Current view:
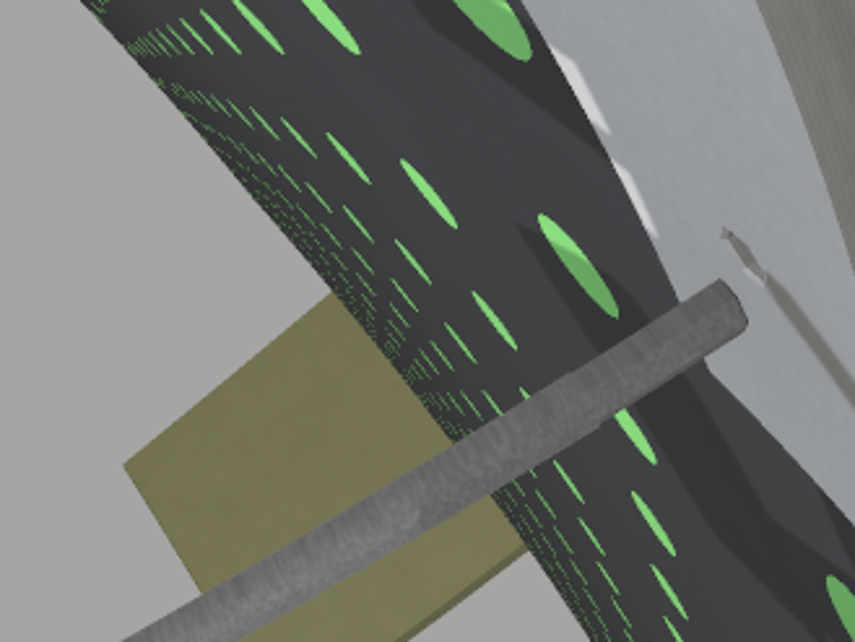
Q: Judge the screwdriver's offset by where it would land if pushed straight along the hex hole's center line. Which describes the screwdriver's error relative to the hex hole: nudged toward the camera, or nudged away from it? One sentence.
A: It's nudged toward the camera.
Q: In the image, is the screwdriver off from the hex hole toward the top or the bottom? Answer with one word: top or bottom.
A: bottom
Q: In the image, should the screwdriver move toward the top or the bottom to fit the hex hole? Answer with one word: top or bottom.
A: top
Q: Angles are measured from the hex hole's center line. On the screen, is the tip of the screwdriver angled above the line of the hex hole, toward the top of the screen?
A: No
